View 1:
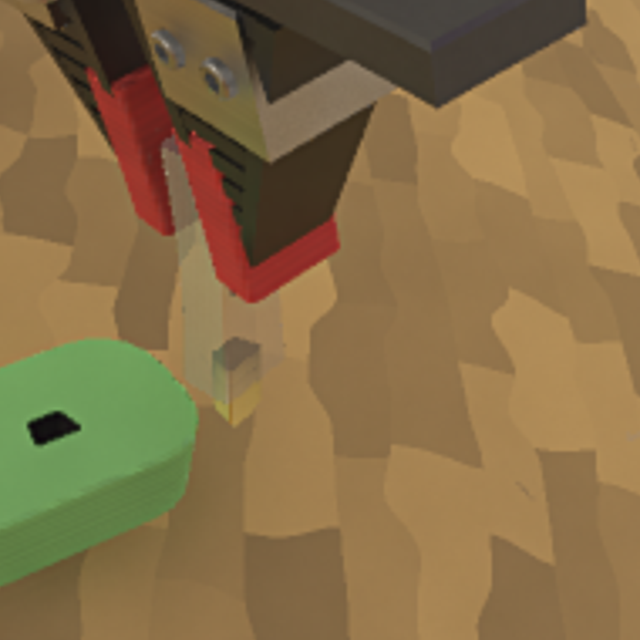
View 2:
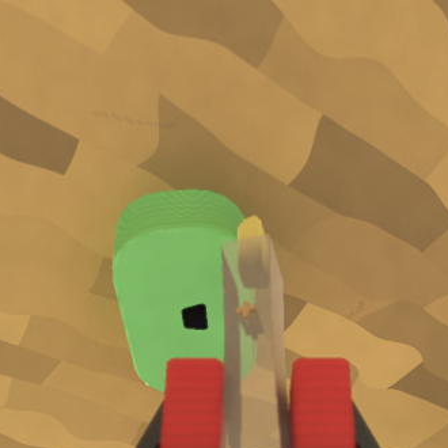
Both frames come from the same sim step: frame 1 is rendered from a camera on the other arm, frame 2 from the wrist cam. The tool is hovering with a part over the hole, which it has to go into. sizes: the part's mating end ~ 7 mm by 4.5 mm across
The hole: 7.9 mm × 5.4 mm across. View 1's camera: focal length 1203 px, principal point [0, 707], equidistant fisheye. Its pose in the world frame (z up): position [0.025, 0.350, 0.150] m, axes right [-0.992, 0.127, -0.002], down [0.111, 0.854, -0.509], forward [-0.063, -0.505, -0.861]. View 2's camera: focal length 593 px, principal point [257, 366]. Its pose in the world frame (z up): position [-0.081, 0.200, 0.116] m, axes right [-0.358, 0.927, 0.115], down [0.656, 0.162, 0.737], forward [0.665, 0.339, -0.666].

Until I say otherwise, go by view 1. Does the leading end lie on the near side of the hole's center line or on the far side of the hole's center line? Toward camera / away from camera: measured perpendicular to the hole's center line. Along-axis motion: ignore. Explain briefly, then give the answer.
View 1: leading end at [236, 416], hole at [51, 426]
View 2: leading end at [251, 224], hole at [194, 317]
Let g be the gap along the axis, d the offset away from view 1's camera, and s the offset to the right in view 1
s ≈ 26.8 mm
In view 1 it looks 3.2 mm out along the axis: 0.69 g + 0.72 d - 0.08 s = 3.2
In view 2 it looks -16.6 mm out along the axis: 0.68 g - 0.43 d - 0.59 s = -16.6
Solving: g = 2.2 mm, d = 5.3 mm
Answer: Far side
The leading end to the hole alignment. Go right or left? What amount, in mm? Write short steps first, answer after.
Leading end at [236, 416], hole at [51, 426]
Gap along the axis ≈ 2.2 mm
Pushed straight in, it lands at [234, 426]
Its miss has a component of 181.8 px right
Scale that way ≈ 6.78 px/mm
Offset = 181.8 / 6.78 = 26.8 mm
Answer: 26.8 mm left
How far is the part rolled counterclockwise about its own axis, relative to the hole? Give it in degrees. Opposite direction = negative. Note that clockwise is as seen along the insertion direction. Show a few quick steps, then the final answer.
Across its leading end, its midline runs from [230, 412] to [243, 420]
Matched to the hole, that would run from [231, 411] to [241, 421]
So it's rolled about 13° counterclockwise
Answer: +13
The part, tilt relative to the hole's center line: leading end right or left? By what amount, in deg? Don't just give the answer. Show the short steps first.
Leading end at [236, 416]
20 mm back along its center line: [232, 314]
If it were straight, that would be at [257, 314]
The difference has a component of 25.4 px left
At about 7.36 px/mm, that's 25.4 / 7.36 = 3.5 mm
Its tail end leans asin(3.5 / 20) = 10° that way, so its leading end points right
Answer: 10 degrees right
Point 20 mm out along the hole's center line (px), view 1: [55, 325]
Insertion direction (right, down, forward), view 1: [0.00, 0.51, 0.86]
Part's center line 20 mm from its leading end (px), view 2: [254, 308]
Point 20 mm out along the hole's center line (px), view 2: [199, 388]
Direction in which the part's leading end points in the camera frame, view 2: [-0.03, -0.83, 0.55]
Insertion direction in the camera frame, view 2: [-0.11, -0.74, 0.67]
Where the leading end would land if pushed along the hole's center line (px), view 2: [250, 217]
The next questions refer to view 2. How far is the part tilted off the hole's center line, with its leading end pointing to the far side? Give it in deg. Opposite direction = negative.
-9
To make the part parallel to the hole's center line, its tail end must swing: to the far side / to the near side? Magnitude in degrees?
9 degrees to the near side
